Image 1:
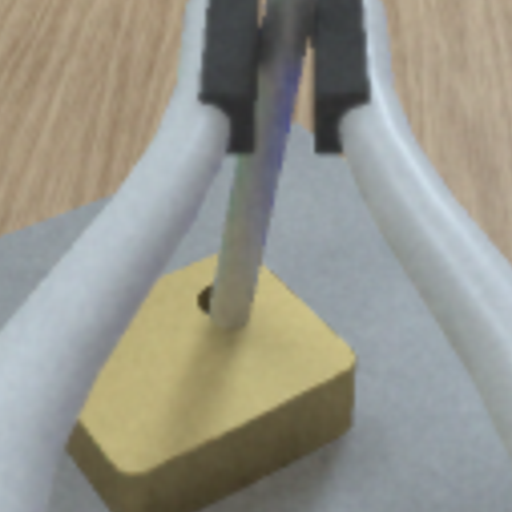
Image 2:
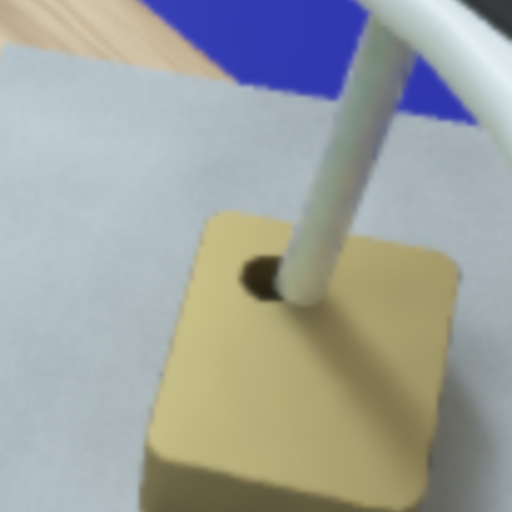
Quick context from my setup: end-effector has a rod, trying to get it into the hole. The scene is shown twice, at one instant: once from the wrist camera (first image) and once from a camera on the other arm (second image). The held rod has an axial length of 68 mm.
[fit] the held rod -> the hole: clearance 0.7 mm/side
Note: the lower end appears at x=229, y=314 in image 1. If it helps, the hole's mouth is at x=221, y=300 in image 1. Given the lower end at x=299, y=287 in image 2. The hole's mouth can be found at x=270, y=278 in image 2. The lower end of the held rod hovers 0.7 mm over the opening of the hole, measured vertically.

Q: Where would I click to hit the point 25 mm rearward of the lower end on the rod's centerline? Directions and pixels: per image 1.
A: x=253, y=192
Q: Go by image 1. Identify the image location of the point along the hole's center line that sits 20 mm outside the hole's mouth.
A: x=217, y=202
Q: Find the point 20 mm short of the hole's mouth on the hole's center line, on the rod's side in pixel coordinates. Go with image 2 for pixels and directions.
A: x=292, y=166
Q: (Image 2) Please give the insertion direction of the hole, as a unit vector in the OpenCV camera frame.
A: [0.04, 0.55, 0.84]
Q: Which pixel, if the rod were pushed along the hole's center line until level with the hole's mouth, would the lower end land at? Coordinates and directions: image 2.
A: x=299, y=291
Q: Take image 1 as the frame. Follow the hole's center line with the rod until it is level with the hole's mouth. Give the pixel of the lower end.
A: x=229, y=317
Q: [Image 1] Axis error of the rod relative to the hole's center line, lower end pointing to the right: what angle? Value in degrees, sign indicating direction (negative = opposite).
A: -9
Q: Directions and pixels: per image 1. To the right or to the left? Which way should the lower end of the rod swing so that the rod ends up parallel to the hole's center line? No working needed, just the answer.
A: right
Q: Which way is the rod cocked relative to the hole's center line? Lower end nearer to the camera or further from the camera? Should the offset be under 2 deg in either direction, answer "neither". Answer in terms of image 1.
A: neither
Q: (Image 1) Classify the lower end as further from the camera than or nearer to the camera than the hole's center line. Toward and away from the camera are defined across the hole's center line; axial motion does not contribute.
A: nearer
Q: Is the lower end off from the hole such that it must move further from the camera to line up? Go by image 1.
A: yes
